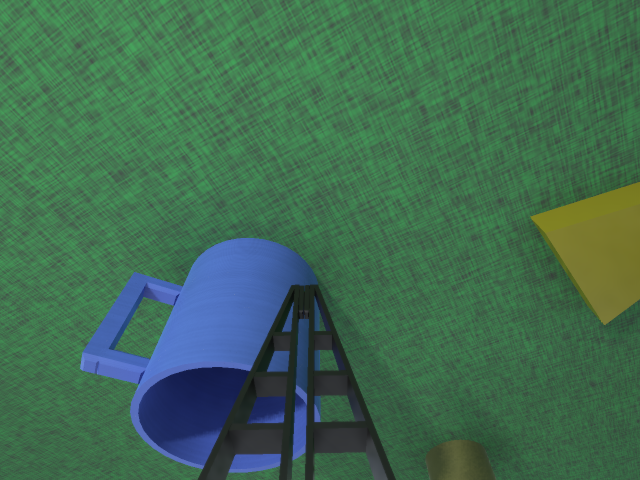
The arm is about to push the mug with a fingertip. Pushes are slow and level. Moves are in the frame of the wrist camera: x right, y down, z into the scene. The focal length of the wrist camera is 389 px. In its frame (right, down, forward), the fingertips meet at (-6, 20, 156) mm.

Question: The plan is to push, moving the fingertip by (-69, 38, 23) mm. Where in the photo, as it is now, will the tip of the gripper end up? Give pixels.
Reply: (156, 364)

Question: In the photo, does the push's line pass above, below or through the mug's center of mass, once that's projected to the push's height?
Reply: Above it

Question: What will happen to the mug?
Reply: It slides, and turns counterclockwise by about 30° (seen from above).

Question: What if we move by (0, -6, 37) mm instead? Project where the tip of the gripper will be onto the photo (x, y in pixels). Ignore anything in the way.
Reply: (307, 267)

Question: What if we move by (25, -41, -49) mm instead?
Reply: (389, 160)
